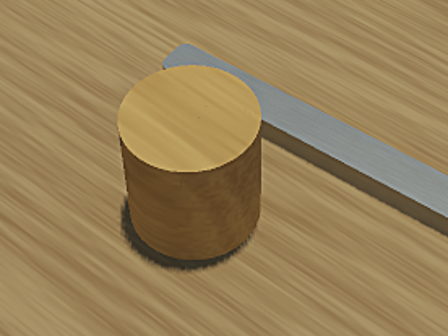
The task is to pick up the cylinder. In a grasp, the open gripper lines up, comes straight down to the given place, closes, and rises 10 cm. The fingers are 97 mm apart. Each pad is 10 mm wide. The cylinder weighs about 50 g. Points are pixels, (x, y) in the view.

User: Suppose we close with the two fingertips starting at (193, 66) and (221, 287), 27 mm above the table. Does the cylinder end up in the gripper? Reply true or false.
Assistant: true
